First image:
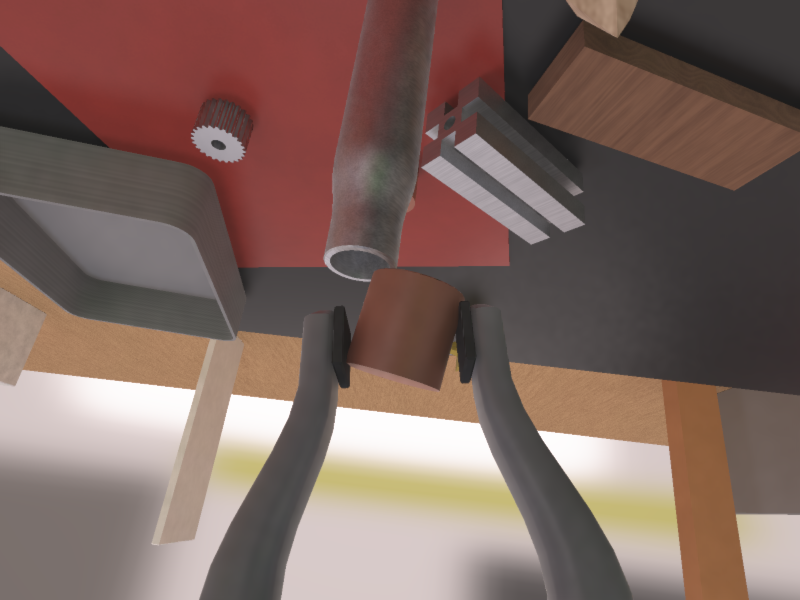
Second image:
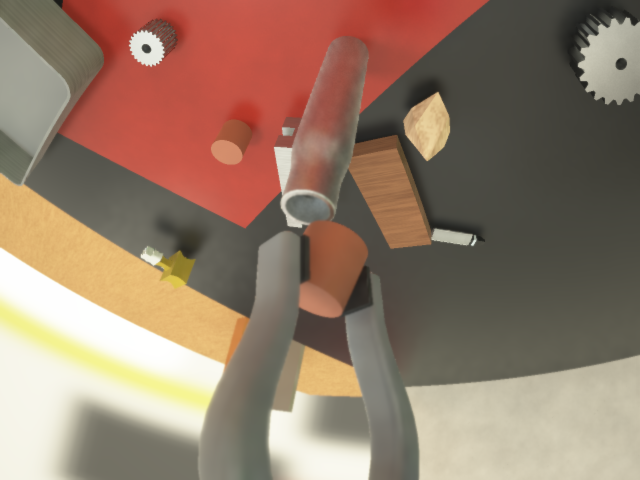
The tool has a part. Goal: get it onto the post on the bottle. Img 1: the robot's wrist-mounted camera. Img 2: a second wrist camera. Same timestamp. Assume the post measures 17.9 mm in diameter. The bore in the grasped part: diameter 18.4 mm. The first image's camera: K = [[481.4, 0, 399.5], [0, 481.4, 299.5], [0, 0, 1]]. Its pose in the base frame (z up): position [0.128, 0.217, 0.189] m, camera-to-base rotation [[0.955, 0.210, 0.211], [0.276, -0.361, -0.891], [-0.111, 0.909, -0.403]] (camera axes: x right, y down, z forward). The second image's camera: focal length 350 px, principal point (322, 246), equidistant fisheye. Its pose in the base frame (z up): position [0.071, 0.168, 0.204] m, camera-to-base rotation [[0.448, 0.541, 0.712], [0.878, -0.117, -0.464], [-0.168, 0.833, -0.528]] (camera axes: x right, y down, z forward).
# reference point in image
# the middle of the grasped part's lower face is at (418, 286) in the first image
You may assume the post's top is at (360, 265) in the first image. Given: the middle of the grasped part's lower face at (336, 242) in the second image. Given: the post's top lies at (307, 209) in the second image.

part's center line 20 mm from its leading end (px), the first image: (394, 368)
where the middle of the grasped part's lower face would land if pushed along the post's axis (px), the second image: (338, 232)
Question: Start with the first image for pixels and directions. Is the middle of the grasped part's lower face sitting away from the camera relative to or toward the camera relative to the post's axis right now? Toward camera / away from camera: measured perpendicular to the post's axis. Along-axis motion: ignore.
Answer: toward
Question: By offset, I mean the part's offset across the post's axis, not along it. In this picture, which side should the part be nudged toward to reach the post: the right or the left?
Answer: It should be nudged toward the left.
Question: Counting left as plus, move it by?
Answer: 14.5 mm
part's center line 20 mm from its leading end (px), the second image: (311, 292)
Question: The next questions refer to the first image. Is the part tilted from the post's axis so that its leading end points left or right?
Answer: right
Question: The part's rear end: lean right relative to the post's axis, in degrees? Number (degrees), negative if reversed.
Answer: -9
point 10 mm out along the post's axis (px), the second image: (301, 235)
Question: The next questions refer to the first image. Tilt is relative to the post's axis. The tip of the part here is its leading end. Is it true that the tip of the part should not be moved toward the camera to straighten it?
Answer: Yes
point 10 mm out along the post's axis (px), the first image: (353, 303)
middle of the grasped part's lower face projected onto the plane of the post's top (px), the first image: (420, 270)
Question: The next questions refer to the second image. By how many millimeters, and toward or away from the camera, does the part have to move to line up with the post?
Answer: 9.0 mm toward the camera.
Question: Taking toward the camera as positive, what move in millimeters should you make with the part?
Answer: 9.0 mm
